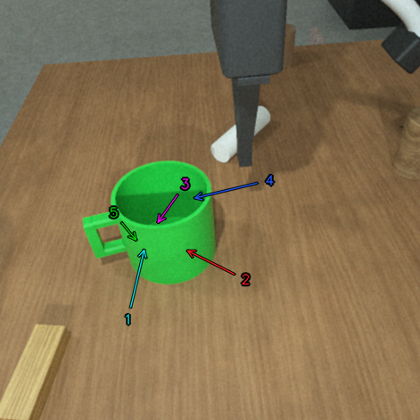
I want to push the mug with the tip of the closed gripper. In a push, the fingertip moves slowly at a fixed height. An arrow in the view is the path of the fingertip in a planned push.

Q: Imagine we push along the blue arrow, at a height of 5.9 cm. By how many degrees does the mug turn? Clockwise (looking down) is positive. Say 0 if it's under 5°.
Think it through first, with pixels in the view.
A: The push goes from (257, 183) to (195, 197).
In the view, it goes mostly left.
The center of mass is at (162, 228). Projected to the push's height, it's at (157, 207).
The push's line passes through the center of mass.
Pushing left, through the center of mass, slides it with almost no turn.
Answer: 0
